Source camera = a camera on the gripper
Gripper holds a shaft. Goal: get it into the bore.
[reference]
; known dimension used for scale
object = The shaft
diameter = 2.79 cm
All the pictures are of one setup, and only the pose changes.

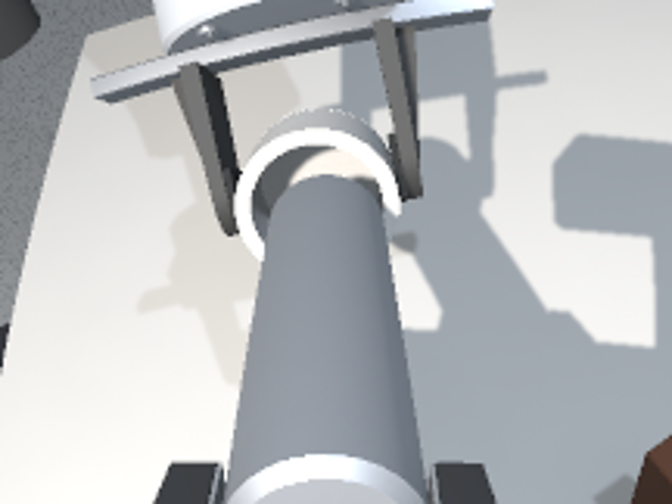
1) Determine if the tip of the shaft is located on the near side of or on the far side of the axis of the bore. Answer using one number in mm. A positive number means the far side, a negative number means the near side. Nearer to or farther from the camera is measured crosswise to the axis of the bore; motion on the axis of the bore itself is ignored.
4.0
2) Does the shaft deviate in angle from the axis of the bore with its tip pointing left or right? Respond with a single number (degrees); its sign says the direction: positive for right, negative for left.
-1.7

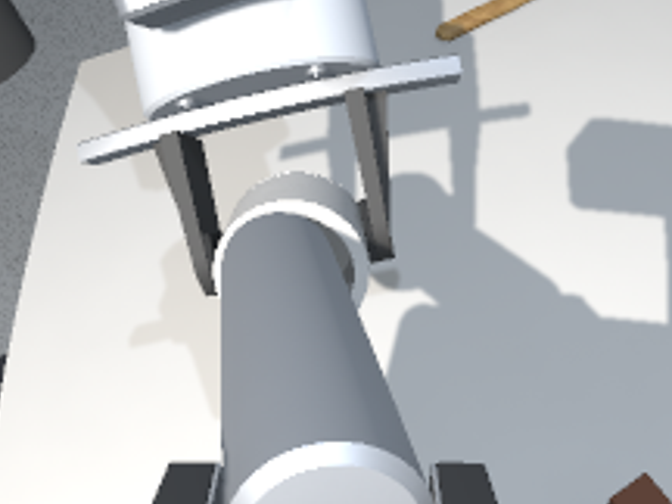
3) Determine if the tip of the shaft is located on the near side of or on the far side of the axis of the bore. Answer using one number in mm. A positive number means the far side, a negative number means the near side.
-3.9
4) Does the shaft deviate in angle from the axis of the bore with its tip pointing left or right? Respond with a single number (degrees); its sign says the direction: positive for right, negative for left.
-7.3

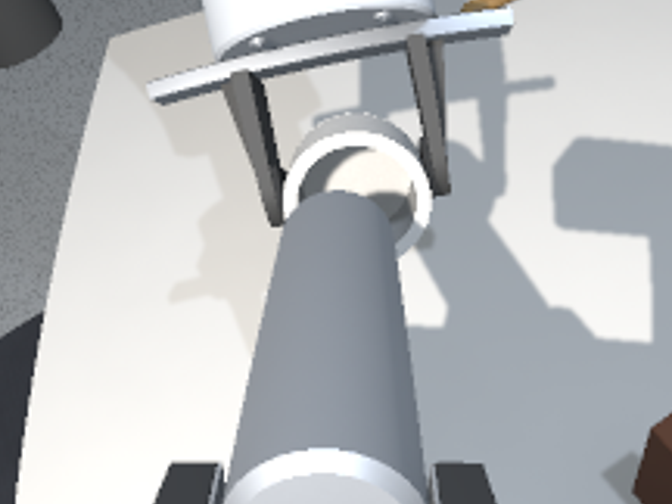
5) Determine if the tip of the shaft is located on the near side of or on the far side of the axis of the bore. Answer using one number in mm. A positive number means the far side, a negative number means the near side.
3.1
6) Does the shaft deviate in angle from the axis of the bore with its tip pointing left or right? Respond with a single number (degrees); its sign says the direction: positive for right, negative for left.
0.0

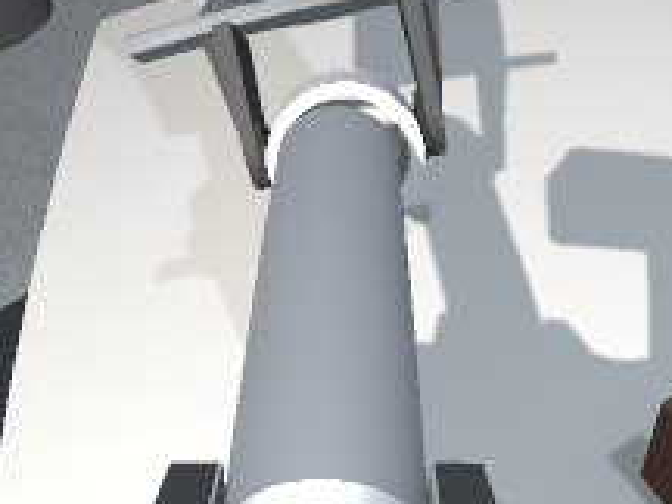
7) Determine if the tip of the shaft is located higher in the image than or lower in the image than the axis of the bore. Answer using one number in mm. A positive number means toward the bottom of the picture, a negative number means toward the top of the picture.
-4.6
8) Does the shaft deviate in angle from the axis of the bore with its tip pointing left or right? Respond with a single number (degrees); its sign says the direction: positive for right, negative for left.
0.1

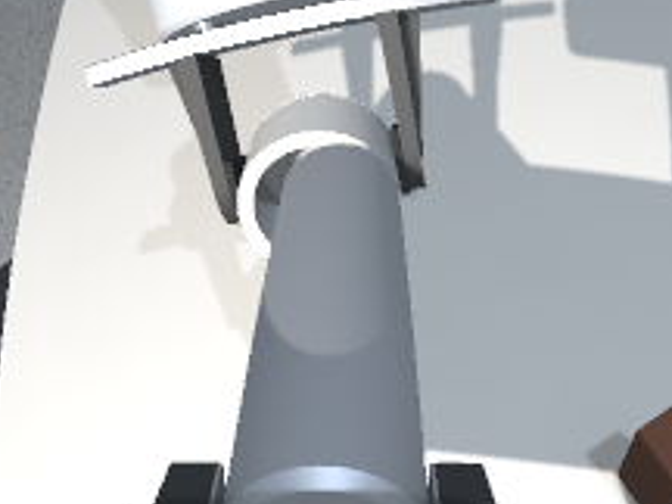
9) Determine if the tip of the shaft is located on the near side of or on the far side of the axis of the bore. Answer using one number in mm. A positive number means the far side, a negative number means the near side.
-4.4
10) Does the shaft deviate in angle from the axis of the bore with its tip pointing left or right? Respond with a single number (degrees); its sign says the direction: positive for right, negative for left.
0.6

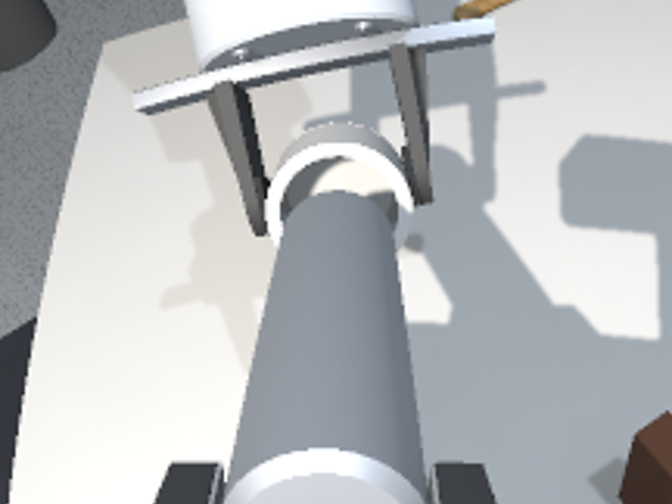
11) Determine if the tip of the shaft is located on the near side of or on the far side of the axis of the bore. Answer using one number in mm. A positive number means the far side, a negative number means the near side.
0.0
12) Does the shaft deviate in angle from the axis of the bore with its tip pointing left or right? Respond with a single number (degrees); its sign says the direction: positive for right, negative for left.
0.0

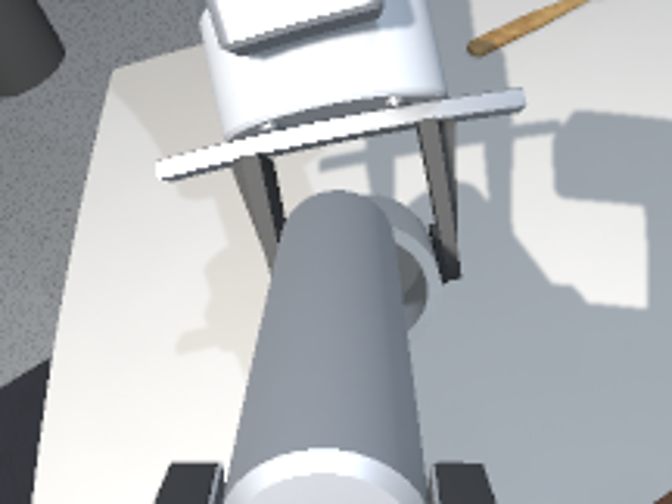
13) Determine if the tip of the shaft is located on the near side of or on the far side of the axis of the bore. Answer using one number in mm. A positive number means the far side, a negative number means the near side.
-19.8
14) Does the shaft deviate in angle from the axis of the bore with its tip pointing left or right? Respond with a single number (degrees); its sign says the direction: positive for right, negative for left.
0.0

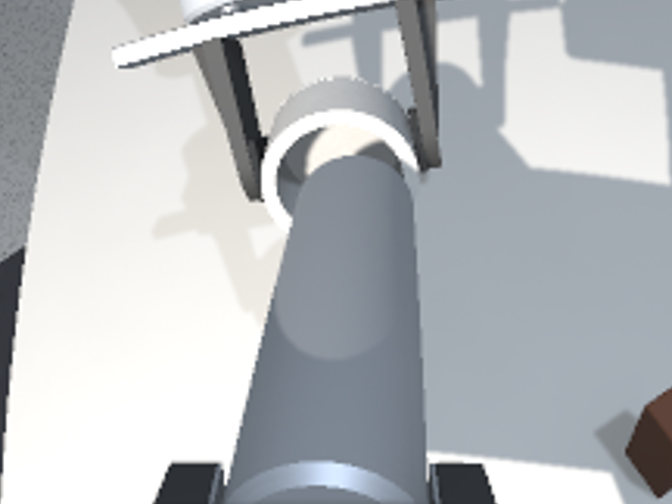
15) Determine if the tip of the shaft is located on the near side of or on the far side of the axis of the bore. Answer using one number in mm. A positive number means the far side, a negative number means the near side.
0.8
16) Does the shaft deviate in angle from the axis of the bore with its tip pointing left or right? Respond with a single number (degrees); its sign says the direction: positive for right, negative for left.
2.4
